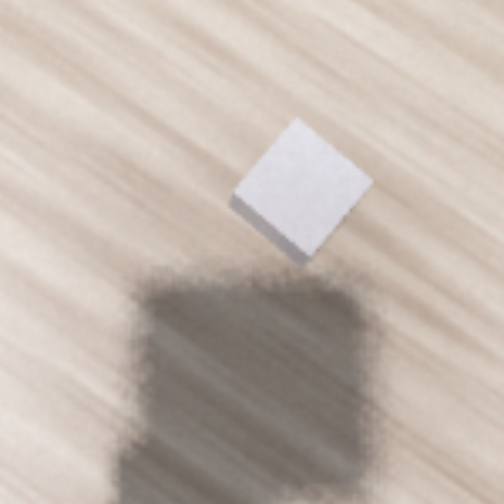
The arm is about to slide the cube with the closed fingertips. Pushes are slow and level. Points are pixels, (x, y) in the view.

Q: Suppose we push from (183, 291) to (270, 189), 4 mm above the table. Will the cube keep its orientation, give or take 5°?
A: No
